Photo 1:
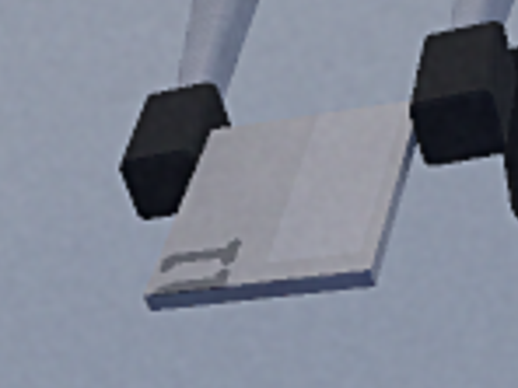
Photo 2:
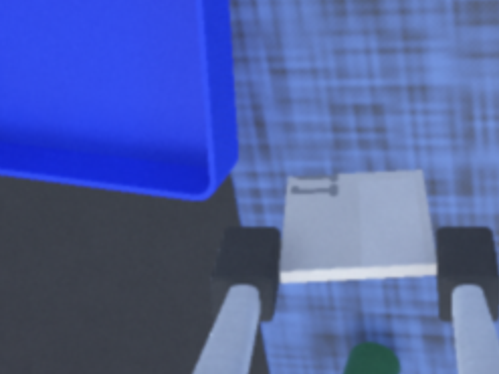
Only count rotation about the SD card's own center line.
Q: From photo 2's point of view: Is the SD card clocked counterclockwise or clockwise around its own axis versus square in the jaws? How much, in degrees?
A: Counterclockwise, 2 degrees
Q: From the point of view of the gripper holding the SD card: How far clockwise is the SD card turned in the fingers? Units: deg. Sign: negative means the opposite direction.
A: -2
